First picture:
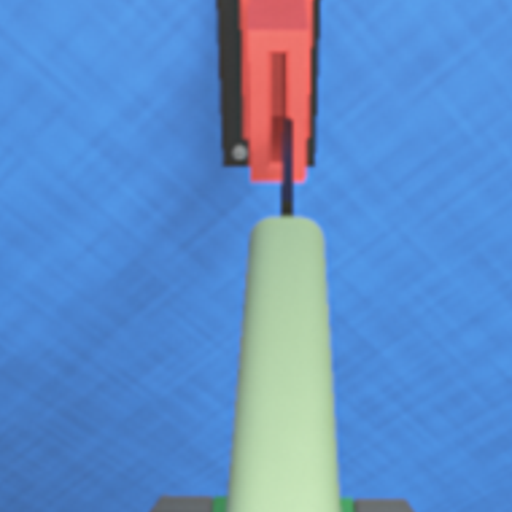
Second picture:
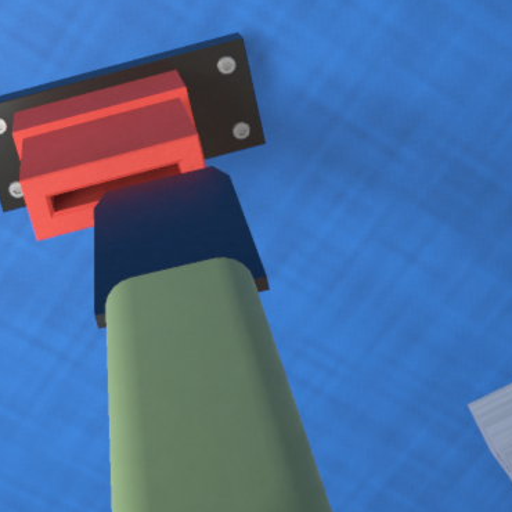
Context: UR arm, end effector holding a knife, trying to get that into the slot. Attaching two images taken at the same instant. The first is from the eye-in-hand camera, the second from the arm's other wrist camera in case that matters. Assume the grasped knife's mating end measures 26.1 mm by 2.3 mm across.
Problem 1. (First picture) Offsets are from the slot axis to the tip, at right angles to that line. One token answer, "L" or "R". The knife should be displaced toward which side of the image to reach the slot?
L
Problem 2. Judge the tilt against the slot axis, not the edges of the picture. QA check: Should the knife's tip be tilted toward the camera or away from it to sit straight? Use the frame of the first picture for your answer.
The tip should be tilted 3° toward the camera.
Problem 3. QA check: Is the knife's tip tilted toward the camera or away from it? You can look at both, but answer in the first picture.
The tip is tilted 3° away from the camera.
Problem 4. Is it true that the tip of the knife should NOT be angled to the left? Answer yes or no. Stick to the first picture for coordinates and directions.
no
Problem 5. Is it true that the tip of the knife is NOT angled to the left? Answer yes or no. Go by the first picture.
yes
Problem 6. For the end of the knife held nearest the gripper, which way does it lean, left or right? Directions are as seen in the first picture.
left
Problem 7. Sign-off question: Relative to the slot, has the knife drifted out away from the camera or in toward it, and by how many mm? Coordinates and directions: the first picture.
Out away from the camera, 8.8 mm
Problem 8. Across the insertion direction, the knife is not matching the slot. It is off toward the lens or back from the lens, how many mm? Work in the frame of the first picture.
Back from the lens, 8.8 mm.
